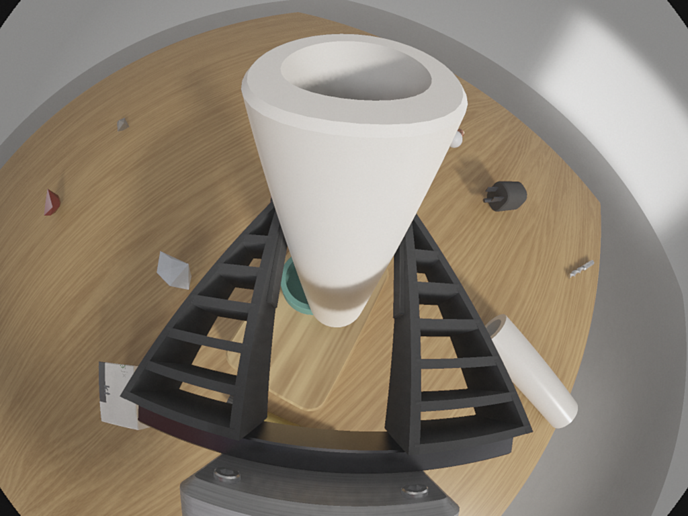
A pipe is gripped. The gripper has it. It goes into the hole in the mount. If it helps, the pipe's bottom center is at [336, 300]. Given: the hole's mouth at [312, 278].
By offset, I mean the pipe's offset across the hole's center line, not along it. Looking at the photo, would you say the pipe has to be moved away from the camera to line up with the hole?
Yes
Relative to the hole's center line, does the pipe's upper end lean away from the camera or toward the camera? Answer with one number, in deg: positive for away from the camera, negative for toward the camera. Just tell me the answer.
-3
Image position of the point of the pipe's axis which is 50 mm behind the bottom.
[338, 270]
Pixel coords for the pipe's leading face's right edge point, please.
[363, 305]
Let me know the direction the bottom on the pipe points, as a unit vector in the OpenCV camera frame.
[-0.05, 0.39, 0.92]
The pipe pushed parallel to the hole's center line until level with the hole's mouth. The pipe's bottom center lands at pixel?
[335, 301]
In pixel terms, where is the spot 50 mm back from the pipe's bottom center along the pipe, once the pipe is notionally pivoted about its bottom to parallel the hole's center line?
[351, 266]
